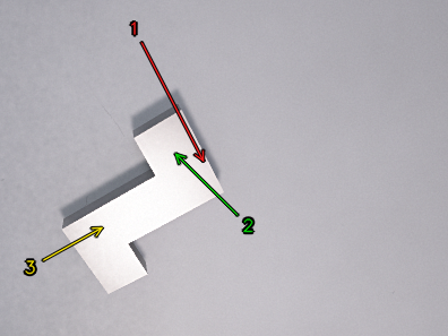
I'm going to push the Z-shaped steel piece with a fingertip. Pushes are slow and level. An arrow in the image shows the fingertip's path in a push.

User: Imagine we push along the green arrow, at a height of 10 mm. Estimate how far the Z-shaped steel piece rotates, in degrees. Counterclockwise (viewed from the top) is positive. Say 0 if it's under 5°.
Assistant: 32
